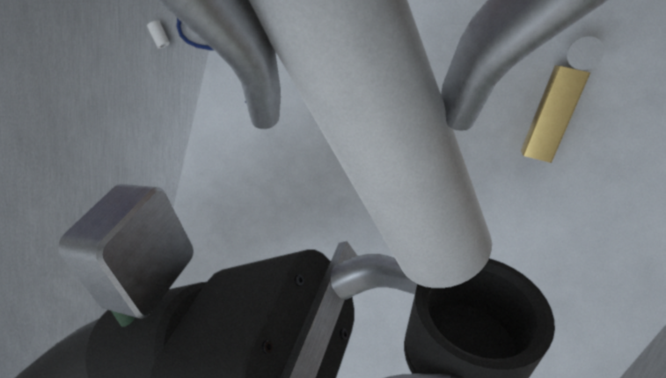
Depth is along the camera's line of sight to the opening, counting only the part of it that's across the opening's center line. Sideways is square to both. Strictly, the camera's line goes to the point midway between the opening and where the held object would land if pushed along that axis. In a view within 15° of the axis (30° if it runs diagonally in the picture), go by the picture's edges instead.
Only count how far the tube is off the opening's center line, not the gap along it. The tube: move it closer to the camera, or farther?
Closer
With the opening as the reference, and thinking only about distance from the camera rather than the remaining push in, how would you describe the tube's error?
Further from the camera than the target
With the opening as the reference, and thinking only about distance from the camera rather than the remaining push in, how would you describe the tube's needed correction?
Closer to the camera
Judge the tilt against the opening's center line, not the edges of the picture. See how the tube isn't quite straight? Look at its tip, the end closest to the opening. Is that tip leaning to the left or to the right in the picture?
Right
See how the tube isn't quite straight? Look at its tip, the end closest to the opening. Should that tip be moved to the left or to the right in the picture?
Left
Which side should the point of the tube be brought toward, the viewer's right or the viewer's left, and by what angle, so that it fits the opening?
The viewer's left, 23°
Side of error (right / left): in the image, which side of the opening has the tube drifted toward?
Left
